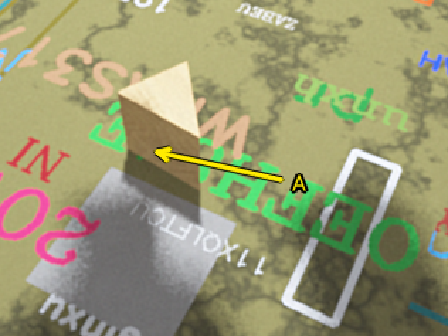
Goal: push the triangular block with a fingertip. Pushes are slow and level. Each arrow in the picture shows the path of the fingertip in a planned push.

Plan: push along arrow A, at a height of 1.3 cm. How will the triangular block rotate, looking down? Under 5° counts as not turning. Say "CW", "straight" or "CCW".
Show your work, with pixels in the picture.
The push goes from [281, 179] to [157, 152].
In the picture, it goes mostly left.
The center of mass is at [169, 125]. Projected to the push's height, it's at [170, 133].
The push's line passes below the center of mass.
Pushing left, below the center of mass, turns it clockwise.
Answer: CW
